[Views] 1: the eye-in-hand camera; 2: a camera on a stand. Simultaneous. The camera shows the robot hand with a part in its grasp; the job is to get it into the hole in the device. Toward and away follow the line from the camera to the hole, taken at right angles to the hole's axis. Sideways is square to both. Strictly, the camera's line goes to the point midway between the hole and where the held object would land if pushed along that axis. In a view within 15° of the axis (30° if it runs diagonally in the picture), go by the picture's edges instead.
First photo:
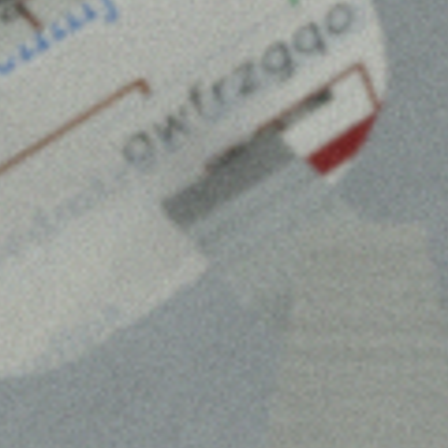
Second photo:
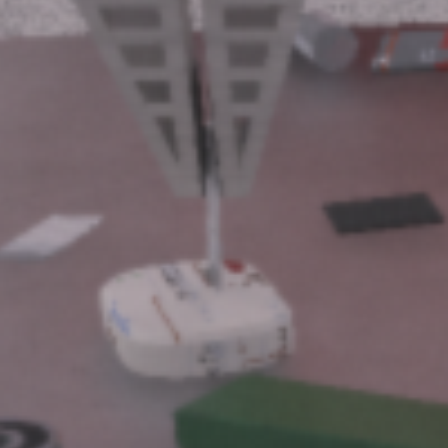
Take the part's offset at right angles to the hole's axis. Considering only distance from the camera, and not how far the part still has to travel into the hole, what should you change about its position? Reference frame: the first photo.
Move it farther from the camera

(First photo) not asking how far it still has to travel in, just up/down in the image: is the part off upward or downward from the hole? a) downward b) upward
a

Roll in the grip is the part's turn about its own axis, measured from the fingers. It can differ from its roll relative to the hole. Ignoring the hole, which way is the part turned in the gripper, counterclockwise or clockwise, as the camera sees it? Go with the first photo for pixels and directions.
It's turned counterclockwise in the gripper.

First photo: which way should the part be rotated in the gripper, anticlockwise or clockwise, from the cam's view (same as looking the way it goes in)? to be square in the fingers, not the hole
clockwise

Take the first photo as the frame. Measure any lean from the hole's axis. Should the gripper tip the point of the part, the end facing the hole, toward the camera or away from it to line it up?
Away from it

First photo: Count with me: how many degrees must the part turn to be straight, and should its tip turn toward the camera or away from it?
3.4 degrees, away from the camera.

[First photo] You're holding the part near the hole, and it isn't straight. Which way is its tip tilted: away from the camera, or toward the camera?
toward
